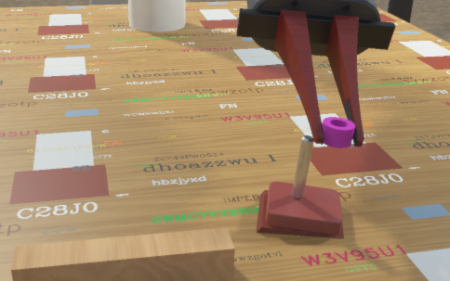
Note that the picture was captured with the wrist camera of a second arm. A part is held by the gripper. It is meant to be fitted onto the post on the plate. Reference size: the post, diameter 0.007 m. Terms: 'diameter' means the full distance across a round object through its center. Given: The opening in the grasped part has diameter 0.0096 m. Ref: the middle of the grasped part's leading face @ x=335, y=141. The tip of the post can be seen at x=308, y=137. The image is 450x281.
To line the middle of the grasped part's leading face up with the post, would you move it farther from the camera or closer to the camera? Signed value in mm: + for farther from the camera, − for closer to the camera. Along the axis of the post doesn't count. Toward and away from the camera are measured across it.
+2.2
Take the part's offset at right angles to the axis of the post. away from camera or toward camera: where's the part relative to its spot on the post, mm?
toward camera, 2.2 mm
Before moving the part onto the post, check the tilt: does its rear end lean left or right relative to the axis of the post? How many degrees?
0°
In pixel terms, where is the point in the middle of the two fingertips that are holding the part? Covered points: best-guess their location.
x=339, y=142
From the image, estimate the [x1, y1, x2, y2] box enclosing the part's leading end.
[319, 134, 351, 148]
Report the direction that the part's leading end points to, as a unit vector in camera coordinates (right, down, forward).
[-0.10, 0.87, 0.48]
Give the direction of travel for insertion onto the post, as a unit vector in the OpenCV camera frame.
[-0.10, 0.87, 0.47]
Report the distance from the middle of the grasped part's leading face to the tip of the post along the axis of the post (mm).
1.4
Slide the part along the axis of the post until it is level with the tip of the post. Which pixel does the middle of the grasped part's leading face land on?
x=334, y=143
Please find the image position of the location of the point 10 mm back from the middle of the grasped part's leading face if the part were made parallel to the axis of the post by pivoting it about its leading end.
x=338, y=124
